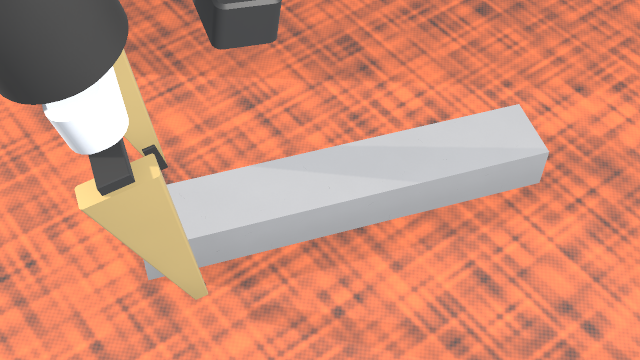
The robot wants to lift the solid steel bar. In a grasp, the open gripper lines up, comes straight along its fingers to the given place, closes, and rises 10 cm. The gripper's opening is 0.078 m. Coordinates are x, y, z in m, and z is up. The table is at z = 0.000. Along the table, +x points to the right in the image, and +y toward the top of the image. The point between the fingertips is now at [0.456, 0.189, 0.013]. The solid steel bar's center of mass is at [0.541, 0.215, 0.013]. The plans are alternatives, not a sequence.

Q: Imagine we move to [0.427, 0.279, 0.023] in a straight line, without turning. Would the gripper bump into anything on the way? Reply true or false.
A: true

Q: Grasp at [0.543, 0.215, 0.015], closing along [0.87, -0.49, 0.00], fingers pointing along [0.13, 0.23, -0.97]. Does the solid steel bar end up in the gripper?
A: No.
